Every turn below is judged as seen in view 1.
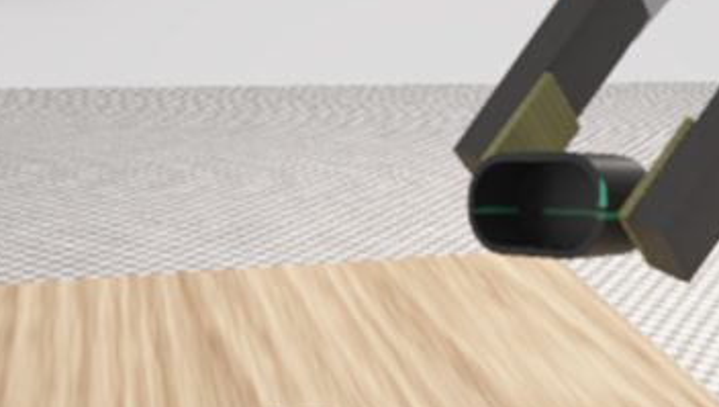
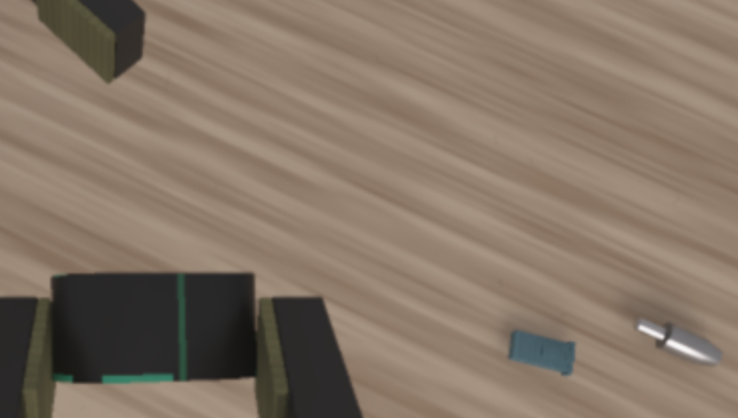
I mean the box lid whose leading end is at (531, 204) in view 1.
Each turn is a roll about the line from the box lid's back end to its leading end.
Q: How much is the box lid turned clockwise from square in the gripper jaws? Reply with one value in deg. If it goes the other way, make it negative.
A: -17

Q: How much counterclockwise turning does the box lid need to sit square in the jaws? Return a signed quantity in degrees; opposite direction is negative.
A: -17
